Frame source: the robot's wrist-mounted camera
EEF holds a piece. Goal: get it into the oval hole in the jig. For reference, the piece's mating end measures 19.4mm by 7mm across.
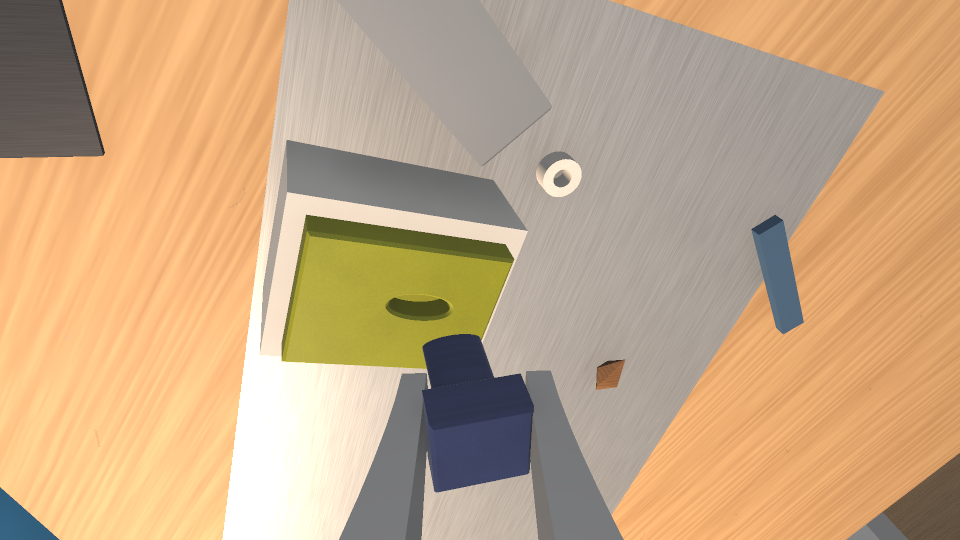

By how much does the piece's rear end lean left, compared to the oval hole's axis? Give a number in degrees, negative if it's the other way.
2.4
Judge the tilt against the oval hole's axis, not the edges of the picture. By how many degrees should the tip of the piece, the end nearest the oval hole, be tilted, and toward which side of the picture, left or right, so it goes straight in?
2.4° to the left
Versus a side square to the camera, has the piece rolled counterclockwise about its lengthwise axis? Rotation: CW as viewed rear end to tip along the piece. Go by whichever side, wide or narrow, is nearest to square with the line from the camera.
no
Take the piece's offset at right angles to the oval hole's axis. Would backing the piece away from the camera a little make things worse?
Yes
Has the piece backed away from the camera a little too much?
Yes
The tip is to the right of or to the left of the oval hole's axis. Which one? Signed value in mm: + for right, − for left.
6
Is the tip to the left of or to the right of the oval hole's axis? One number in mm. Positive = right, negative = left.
6
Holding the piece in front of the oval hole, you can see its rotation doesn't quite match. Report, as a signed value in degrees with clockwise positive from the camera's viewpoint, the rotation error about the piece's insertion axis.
-18.8 degrees
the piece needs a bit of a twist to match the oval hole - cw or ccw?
cw
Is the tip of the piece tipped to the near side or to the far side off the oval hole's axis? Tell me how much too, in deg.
1.3° to the far side
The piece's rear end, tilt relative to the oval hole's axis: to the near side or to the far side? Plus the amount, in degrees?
1.3° to the near side
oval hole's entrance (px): [420, 307]
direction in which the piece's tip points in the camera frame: [-0.22, -0.54, 0.81]
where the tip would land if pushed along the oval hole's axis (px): [444, 324]
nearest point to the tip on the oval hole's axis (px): [426, 326]
